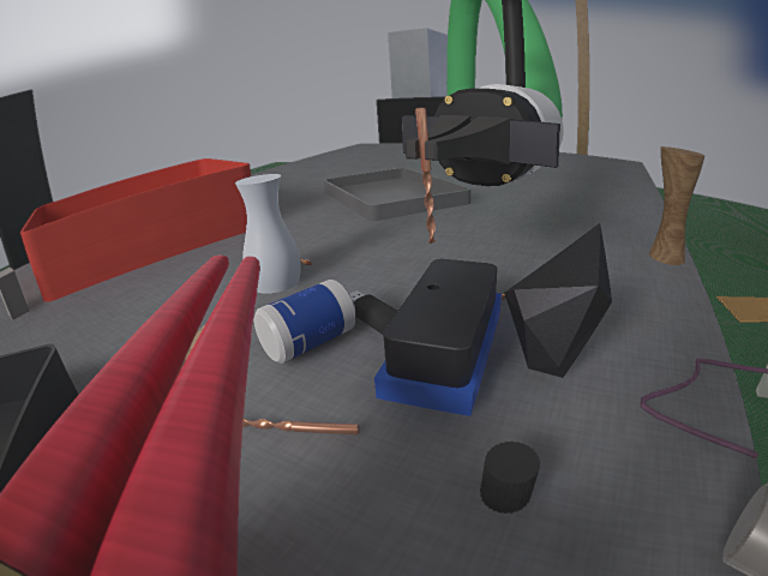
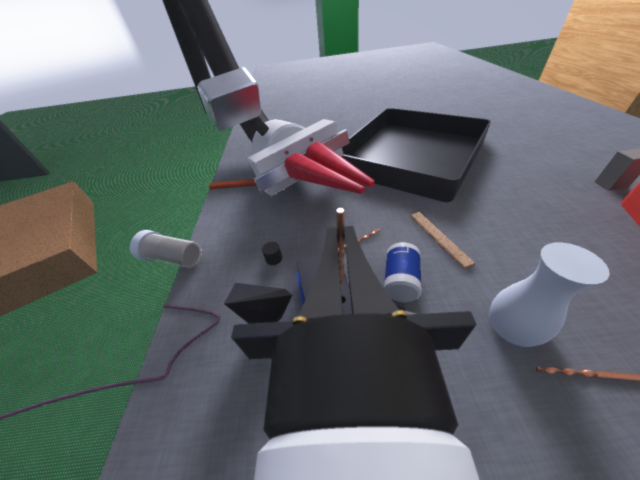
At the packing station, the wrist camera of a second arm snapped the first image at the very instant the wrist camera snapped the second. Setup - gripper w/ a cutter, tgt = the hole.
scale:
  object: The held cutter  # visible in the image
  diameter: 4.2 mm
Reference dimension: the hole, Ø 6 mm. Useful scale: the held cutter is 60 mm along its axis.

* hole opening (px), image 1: [433, 286]
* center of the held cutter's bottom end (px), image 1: [432, 242]
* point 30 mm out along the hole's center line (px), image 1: [432, 226]
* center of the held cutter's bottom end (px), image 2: [341, 282]
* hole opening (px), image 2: [341, 299]
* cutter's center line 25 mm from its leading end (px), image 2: [340, 256]
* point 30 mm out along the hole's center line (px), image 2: [339, 274]
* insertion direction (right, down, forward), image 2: [0.10, 0.70, 0.71]
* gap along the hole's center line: 22.2 mm
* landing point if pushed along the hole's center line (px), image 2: [342, 299]
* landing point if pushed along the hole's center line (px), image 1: [432, 286]
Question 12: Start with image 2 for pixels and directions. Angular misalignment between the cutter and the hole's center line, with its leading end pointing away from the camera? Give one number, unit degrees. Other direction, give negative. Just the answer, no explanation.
-2
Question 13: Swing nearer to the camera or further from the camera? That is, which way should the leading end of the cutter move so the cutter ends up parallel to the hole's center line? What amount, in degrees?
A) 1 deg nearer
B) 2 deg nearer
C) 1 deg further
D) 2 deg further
D
